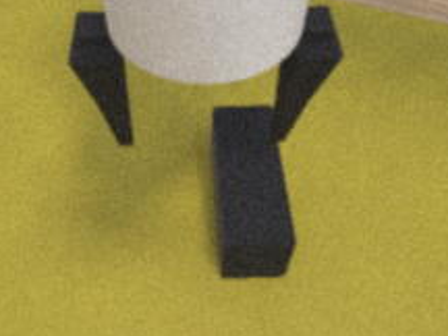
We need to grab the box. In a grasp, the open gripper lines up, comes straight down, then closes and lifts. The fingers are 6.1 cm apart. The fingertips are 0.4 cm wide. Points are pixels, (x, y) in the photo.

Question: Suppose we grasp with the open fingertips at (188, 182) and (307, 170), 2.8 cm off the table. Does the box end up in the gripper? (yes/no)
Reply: yes
